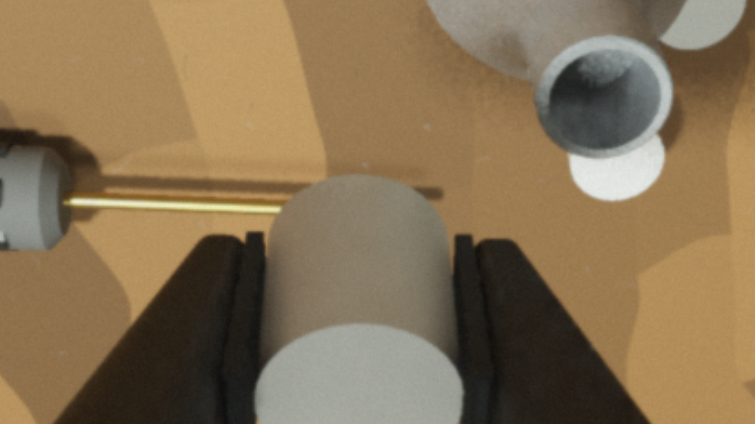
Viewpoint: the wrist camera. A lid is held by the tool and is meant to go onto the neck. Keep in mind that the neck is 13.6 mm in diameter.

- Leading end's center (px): (358, 248)
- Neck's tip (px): (604, 100)
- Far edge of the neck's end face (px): (607, 159)
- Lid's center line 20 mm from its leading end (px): (359, 382)
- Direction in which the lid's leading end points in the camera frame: [-0.08, -0.64, 0.76]
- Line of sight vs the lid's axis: 37 degrees
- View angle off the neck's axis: 30 degrees
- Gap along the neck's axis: 3.2 mm
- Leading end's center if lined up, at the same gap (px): (609, 116)
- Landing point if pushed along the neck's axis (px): (359, 230)

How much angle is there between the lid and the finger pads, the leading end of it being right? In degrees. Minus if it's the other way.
-1

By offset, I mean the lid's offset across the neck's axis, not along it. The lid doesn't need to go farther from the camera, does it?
No, it doesn't.

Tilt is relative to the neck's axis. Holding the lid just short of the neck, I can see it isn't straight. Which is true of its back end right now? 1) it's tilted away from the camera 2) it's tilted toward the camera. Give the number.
1
